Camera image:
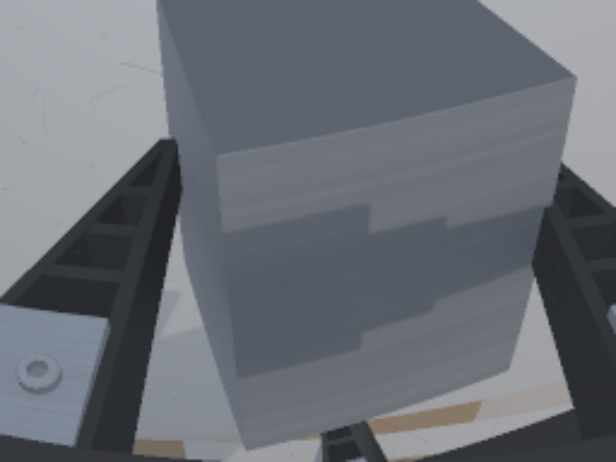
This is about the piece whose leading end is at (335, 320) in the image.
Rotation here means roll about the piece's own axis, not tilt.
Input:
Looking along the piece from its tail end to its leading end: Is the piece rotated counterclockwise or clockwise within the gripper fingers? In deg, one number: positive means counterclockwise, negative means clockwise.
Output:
19
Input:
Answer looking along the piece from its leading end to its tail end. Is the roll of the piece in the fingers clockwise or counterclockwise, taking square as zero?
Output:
Clockwise
